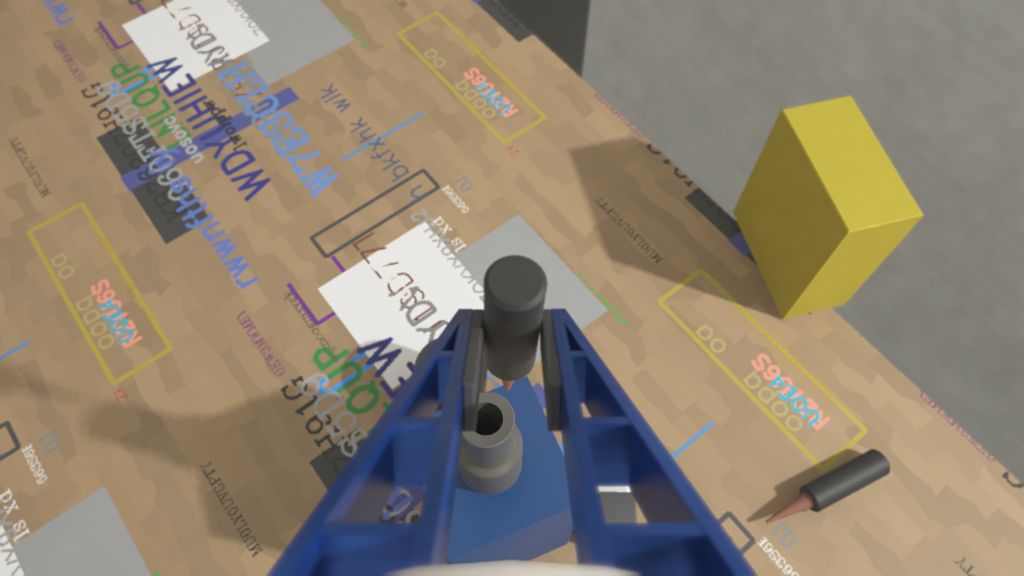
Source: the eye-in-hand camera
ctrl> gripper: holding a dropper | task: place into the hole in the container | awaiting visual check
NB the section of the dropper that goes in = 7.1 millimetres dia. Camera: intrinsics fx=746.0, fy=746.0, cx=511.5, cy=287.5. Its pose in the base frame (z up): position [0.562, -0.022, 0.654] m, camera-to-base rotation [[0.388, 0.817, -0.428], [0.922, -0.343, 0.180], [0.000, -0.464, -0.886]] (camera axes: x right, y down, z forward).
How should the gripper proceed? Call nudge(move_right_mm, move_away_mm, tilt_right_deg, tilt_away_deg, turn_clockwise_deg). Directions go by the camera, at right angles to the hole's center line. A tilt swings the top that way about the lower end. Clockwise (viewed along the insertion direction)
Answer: nudge(-6.2, -3.9, -2, 0, 0)

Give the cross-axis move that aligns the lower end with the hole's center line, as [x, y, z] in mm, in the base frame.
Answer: [1.7, -7.2, 0.0]

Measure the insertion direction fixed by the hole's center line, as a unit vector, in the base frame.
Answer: [0.00, 0.00, -1.00]

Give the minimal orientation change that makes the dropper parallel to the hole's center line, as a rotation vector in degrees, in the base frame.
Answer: [2, -1, 0]

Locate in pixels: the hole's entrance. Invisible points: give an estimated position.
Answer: [486, 418]

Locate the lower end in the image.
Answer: [507, 388]

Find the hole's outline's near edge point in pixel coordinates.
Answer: [486, 435]

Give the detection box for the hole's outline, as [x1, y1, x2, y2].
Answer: [468, 402, 503, 435]

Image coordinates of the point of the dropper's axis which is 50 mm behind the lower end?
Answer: [513, 306]

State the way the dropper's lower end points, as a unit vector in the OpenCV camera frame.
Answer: [-0.03, 0.46, 0.89]

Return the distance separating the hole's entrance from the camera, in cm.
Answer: 21.2 cm

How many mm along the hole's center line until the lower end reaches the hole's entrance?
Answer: 12.7 mm

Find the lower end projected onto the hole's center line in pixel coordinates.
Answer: [484, 404]

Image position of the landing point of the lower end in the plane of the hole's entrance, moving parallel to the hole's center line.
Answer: [507, 404]

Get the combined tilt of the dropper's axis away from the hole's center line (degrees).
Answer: 2°
